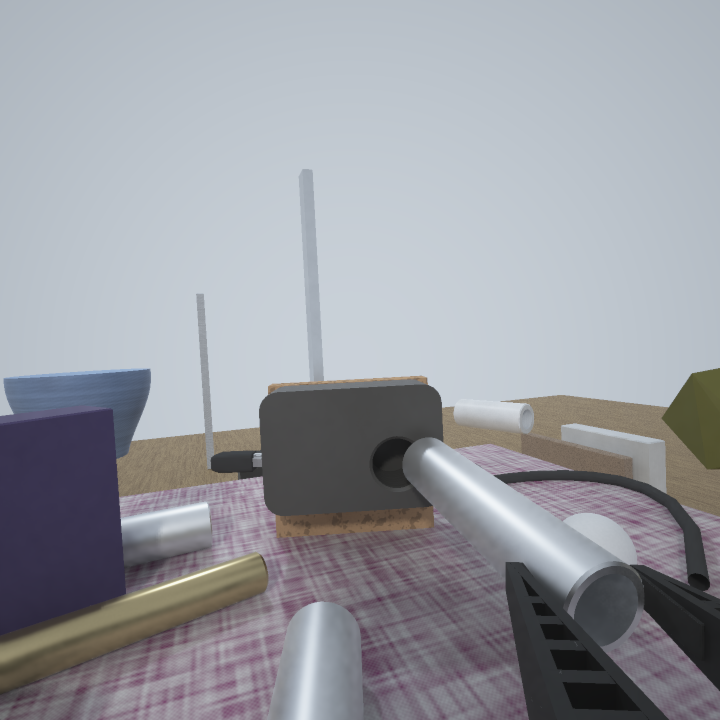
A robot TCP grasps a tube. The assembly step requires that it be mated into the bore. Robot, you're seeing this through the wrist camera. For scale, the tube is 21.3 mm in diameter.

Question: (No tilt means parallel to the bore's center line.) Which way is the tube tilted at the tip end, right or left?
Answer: Left

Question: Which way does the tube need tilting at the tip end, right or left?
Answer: Right

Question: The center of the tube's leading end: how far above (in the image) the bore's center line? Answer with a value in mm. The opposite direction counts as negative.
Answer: +3

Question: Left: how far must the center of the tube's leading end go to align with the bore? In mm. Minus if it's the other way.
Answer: +11

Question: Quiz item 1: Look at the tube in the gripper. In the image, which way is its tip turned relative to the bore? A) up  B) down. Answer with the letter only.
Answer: A

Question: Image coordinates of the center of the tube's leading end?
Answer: (426, 462)

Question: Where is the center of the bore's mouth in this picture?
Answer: (397, 464)

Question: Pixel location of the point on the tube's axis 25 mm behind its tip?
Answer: (455, 486)

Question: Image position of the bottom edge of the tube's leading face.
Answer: (425, 486)

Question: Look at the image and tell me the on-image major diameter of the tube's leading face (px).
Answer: 51

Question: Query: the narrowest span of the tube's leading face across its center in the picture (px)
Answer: 45

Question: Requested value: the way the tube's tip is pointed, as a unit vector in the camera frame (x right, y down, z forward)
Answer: [-0.25, -0.12, 0.96]

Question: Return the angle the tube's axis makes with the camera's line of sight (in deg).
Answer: 31

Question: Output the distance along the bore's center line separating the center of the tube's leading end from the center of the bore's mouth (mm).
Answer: 7

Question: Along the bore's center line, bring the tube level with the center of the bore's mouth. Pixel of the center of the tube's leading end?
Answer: (423, 457)
